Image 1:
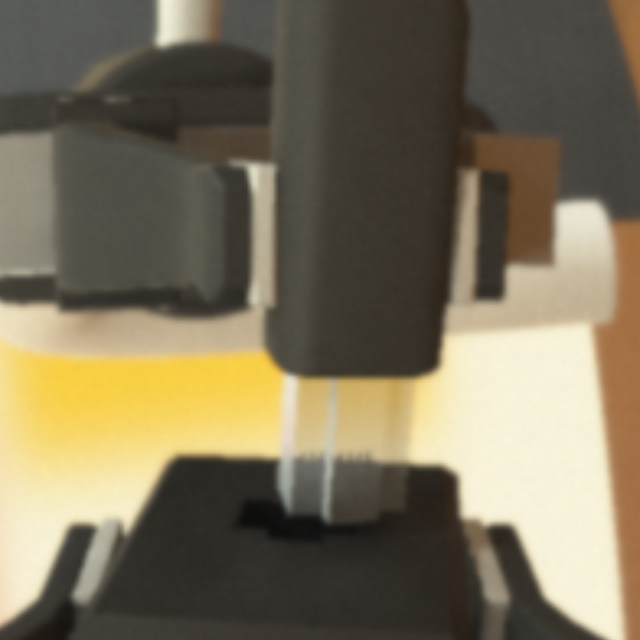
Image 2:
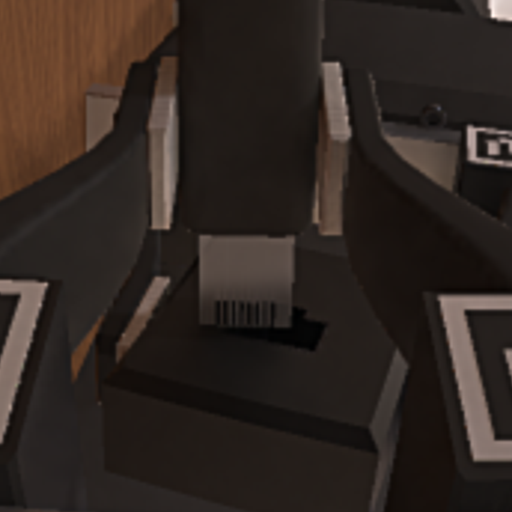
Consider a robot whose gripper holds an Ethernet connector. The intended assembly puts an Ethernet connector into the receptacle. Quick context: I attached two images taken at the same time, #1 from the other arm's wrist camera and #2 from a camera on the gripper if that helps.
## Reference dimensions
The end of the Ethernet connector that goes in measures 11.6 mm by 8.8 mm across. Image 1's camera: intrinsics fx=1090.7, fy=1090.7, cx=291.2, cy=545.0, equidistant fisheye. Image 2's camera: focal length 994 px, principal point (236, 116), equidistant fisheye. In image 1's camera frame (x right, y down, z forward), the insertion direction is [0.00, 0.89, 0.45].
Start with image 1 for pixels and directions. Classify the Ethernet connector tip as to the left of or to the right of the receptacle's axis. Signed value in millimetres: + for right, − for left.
4.3

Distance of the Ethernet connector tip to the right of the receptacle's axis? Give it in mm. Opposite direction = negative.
4.3

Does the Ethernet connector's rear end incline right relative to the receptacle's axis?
Yes

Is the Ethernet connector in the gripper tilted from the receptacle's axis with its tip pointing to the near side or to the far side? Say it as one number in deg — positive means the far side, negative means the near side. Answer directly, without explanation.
0

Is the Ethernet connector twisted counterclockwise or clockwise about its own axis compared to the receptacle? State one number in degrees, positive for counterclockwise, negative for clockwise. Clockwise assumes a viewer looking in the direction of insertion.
16

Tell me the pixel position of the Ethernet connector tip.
(340, 501)

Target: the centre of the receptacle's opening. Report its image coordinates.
(298, 516)

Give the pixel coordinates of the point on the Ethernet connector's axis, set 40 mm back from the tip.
(366, 100)

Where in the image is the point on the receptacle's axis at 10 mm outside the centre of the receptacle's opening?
(298, 424)

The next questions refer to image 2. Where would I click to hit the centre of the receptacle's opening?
(277, 327)

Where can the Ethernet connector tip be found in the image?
(245, 313)

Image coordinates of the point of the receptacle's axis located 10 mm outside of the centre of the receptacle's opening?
(283, 263)

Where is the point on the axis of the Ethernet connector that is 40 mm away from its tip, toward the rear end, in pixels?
(250, 18)

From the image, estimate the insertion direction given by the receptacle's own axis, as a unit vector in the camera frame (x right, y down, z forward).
[-0.06, 0.92, 0.39]

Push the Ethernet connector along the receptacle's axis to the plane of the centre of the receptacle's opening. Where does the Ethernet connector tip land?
(245, 323)

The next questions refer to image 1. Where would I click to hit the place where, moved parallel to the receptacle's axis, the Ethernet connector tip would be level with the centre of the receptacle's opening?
(340, 515)
